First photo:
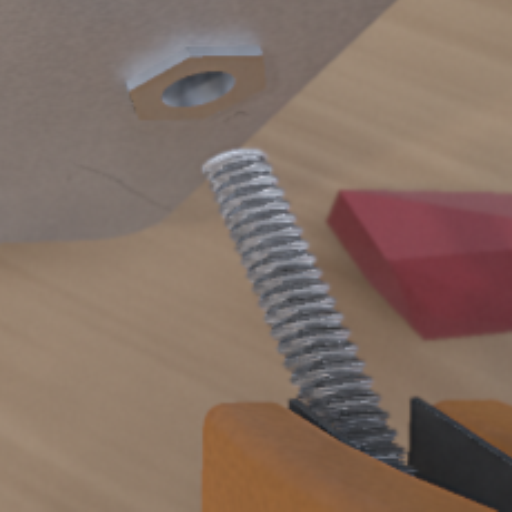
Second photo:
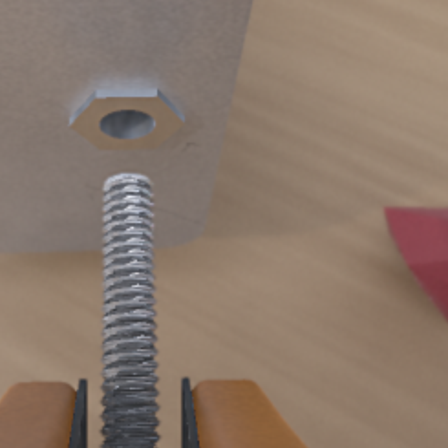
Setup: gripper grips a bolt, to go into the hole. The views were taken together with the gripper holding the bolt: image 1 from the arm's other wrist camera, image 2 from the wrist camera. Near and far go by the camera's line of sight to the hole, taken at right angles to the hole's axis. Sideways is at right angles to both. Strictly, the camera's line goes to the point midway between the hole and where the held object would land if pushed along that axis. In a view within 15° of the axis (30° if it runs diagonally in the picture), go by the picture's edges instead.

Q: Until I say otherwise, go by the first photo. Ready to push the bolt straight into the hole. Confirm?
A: Yes. It's lined up and straight, so push it straight in.
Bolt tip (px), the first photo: [233, 161]
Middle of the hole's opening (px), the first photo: [197, 89]
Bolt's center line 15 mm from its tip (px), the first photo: [305, 323]
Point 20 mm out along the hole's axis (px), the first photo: [285, 285]
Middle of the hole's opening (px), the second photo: [127, 124]
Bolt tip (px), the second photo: [128, 183]
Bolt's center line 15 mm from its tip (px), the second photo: [129, 317]
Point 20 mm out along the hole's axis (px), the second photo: [129, 285]
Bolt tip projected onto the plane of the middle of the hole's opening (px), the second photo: [127, 122]
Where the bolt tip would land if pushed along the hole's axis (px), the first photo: [200, 87]
